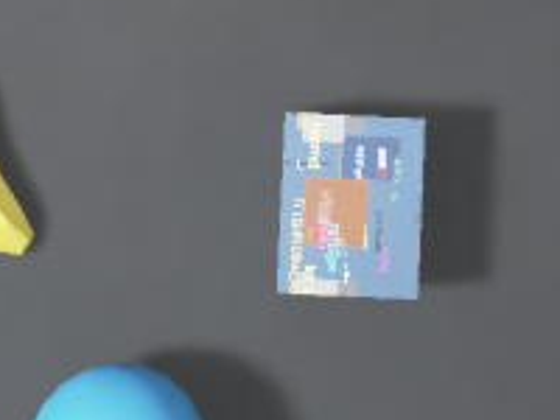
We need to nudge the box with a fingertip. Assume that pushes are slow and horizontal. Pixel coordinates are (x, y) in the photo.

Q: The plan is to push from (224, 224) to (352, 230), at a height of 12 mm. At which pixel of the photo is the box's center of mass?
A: (349, 202)

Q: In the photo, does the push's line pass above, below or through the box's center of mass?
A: Below it

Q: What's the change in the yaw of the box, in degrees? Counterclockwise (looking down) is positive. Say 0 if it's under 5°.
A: 25
